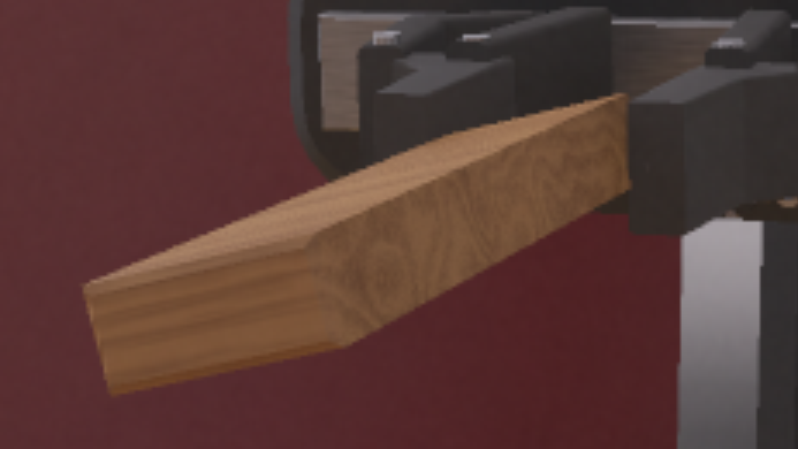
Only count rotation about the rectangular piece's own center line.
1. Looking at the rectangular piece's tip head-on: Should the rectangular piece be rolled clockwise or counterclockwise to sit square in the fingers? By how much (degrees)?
14 degrees clockwise
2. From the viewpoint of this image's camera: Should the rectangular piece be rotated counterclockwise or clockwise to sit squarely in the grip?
clockwise
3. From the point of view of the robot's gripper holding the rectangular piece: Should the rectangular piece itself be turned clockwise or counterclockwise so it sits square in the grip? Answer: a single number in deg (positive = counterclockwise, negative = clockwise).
14
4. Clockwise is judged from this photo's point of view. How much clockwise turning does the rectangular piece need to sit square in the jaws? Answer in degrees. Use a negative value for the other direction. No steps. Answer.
14
